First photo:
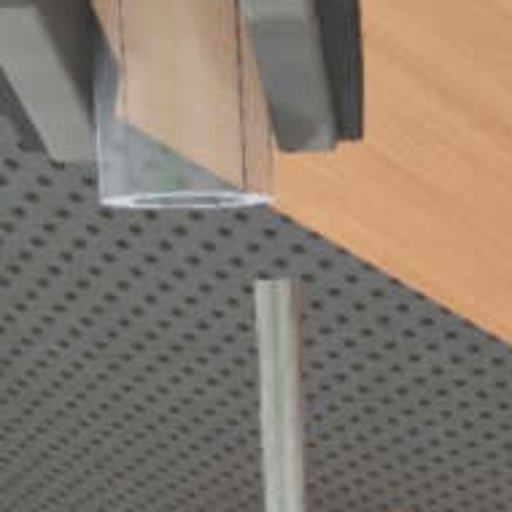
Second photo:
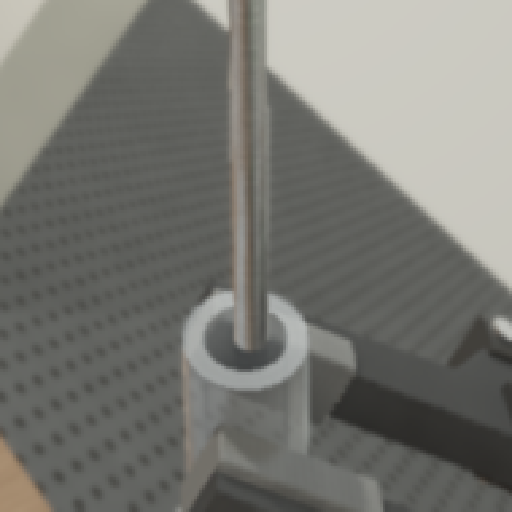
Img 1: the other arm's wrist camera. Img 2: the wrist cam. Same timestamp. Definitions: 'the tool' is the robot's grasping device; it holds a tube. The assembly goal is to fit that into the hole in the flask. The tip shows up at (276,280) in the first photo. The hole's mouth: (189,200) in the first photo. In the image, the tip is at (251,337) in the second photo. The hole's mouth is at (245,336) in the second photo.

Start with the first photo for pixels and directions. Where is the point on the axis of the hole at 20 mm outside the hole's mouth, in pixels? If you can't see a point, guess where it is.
(199,396)
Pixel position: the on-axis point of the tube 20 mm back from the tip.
(284,474)
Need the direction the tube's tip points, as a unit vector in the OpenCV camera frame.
[-0.03, -1.00, -0.09]
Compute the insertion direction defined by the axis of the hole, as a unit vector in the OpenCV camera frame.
[-0.03, -1.00, -0.09]
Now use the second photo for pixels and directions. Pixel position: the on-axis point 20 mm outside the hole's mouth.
(243,215)
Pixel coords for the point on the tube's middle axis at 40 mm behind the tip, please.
(248,59)
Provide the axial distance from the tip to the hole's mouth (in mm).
8.3 mm
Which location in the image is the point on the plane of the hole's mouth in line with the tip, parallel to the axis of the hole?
(252,389)
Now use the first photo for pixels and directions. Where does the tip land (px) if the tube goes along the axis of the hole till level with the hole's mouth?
(272,197)
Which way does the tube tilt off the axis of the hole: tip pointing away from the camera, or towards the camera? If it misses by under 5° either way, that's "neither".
neither
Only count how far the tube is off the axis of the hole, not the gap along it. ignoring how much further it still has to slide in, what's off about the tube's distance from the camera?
it's too close
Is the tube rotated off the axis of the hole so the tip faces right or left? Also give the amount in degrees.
0°
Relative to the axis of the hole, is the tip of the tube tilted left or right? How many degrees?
0°
